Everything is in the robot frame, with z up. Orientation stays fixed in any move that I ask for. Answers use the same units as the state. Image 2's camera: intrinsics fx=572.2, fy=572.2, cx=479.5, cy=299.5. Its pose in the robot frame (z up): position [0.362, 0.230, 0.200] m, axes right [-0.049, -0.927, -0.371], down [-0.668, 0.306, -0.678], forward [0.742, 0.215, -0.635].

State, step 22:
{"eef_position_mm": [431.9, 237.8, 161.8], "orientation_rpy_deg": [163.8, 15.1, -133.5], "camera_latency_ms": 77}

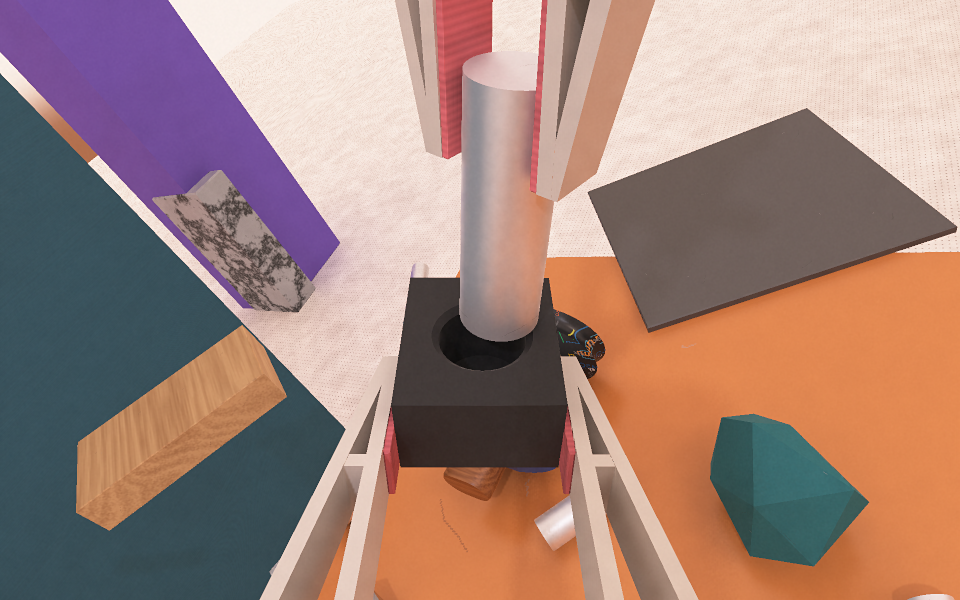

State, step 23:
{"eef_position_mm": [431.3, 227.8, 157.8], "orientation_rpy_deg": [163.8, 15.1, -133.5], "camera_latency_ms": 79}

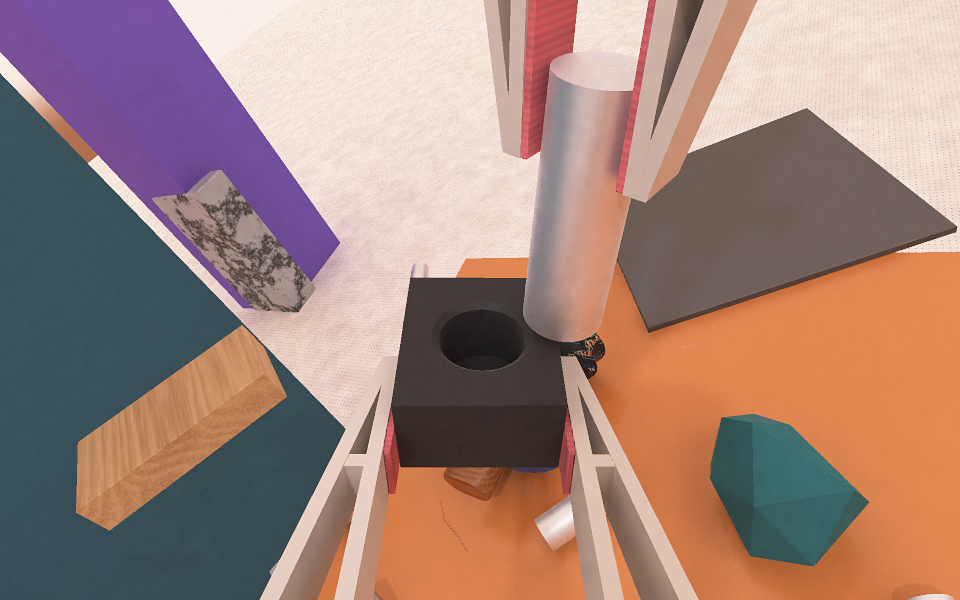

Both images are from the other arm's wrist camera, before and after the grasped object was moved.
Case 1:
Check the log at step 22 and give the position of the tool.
[431.9, 237.8, 161.8]
